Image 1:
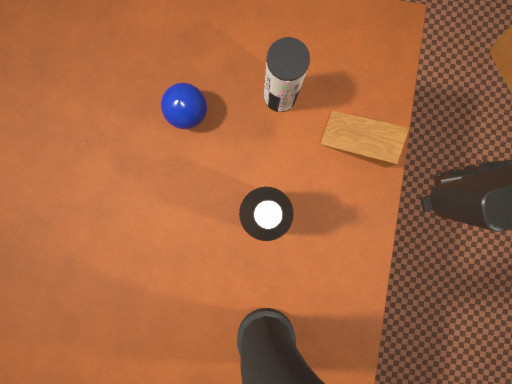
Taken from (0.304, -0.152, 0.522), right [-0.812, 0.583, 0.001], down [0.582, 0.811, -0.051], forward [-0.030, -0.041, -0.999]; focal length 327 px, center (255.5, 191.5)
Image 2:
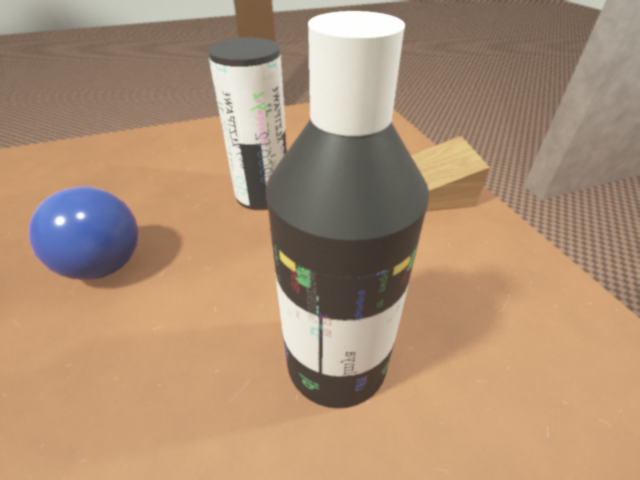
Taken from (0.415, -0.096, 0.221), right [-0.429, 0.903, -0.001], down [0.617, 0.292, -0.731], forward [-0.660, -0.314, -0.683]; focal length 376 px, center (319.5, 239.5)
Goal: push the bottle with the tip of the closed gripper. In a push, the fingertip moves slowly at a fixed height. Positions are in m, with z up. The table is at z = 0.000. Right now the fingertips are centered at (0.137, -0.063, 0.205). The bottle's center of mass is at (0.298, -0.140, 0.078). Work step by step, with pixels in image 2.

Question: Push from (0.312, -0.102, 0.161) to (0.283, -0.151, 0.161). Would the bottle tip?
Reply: Center of mass: (341, 277)
Path: (451, 165) to (336, 99)
The push is 0.161 m up, and the edge of the base is 0.032 m past the center of mass.
Tipping takes table friction over about 0.2, and most tables have more.
Answer: Yes.
